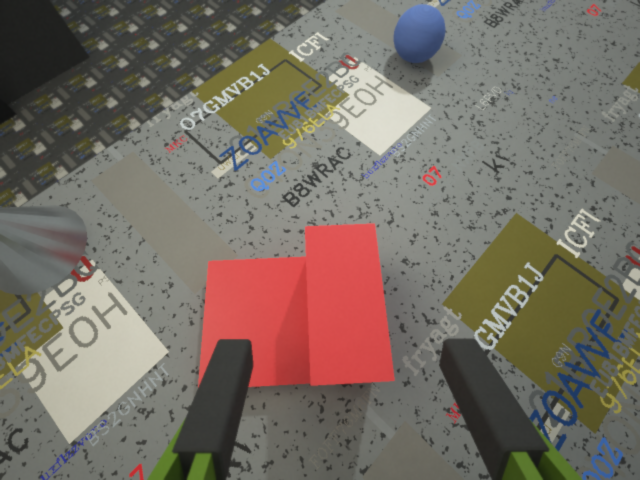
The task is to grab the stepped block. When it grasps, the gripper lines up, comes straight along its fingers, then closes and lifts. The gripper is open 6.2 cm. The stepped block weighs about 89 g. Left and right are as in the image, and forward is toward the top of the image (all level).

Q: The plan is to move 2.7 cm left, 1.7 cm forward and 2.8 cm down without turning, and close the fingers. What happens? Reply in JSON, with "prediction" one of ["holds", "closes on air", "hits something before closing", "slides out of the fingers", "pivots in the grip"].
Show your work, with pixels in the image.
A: Open fingertips: (203, 314) and (348, 314)
Their height above the table: 2.0 cm
Way in: a finger hits the stepped block at (360, 381).
Answer: {"prediction": "hits something before closing"}
